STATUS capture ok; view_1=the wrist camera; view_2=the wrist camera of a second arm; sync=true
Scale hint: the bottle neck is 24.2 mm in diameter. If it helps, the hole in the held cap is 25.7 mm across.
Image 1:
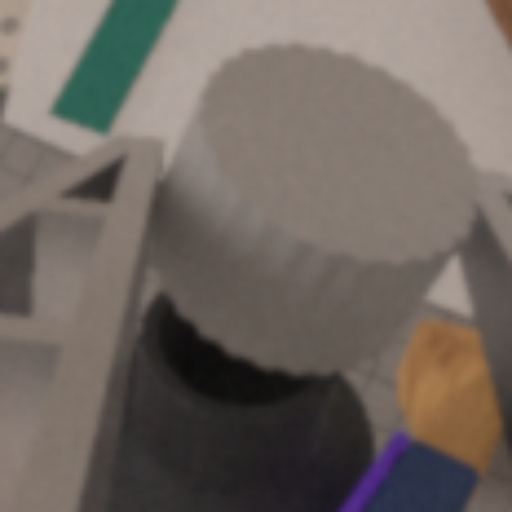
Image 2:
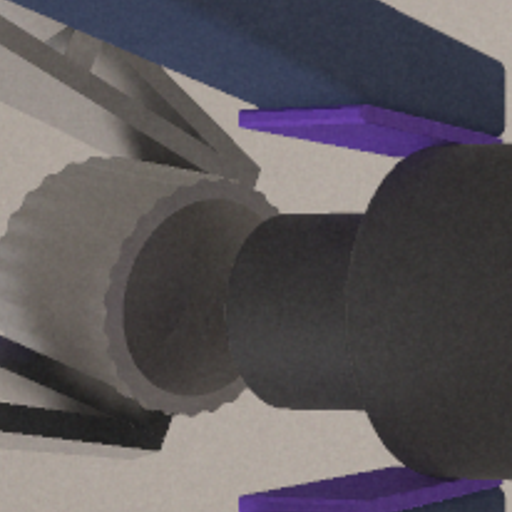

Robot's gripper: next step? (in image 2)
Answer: Swing the held cap's back end 11° down in the image and 7° closer to the camera, pivoting on its leading end. Move the held cap 1.7 mm down in the image and 2.3 mm closer to the camera. Then guide it straight on.
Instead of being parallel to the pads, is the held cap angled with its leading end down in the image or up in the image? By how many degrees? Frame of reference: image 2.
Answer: 14° down
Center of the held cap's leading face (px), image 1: [280, 260]
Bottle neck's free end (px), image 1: [243, 337]
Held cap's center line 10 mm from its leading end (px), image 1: [313, 201]
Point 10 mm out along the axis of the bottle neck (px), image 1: [252, 283]
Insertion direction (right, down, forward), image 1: [-0.12, 0.82, 0.56]
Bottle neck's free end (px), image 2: [287, 311]
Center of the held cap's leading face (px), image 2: [208, 298]
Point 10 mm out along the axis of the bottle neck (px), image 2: [217, 311]
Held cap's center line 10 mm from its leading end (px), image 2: [150, 284]
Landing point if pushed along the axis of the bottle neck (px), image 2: [299, 297]
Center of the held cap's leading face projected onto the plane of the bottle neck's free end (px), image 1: [265, 332]
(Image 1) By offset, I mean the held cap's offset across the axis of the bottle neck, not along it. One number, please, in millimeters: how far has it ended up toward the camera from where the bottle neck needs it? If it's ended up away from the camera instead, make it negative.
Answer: -1.4 mm
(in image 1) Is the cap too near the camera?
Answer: No
